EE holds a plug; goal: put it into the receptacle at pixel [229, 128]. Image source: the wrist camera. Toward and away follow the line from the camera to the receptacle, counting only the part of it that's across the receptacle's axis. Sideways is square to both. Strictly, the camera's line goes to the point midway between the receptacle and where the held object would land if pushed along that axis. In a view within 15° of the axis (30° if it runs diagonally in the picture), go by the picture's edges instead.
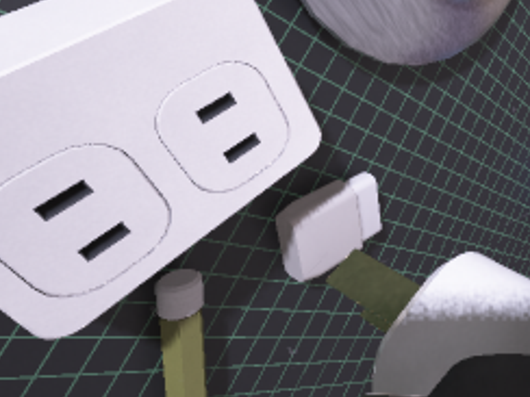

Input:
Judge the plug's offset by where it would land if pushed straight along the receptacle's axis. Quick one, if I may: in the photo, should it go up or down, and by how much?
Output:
Up, 13.8 mm

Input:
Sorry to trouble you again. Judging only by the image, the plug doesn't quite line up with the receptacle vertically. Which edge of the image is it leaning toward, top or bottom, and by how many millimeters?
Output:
Bottom, 13.8 mm

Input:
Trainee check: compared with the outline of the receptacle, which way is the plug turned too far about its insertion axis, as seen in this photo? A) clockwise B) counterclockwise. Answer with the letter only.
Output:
B

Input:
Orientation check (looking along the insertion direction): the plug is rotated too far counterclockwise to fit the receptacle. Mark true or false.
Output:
True

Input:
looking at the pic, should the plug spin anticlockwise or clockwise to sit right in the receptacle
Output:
clockwise

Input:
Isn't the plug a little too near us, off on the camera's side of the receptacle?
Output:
Yes

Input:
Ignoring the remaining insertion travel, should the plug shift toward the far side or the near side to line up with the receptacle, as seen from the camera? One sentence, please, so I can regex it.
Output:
It should shift toward the far side.
